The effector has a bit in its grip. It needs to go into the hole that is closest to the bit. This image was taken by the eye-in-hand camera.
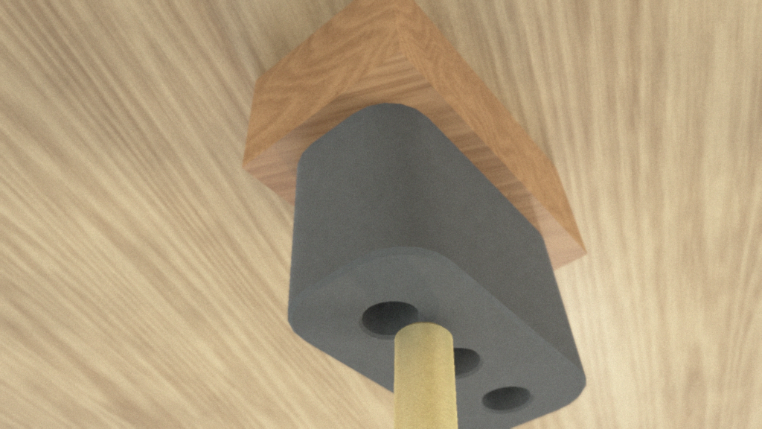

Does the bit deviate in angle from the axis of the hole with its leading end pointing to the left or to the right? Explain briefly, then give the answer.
Leading end at (423, 334)
10 mm back along its center line: (424, 390)
If it were straight, that would be at (429, 389)
The difference has a component of 5.1 px to the left
At about 6.55 px/mm, that's 5.1 / 6.55 = 0.8 mm
Its tail end leans asin(0.8 / 10) = 5° that way, so its leading end points to the right
Final answer: Right

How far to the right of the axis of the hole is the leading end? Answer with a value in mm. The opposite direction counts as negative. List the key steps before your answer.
Leading end at (423, 334), hole at (391, 321)
Gap along the axis ≈ 1.8 mm
Pushed straight in, it lands at (422, 325)
Its miss has a component of 31.0 px to the right
Scale that way ≈ 6.08 px/mm
Offset = 31.0 / 6.08 = 5.1 mm
Final answer: 5.1

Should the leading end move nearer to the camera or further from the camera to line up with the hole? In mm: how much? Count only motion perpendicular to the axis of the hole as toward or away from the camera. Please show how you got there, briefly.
Leading end at (423, 334), hole at (391, 321)
Gap along the axis ≈ 1.8 mm
Pushed straight in, it lands at (422, 325)
Its miss has a component of 7.3 px further from the camera
Scale that way ≈ 3.56 px/mm
Offset = 7.3 / 3.56 = 2.1 mm
Final answer: 2.1 mm nearer

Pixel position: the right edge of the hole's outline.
(420, 318)

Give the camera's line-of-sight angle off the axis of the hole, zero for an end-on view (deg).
54

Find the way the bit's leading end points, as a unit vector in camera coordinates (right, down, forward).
[0.03, -0.72, 0.69]
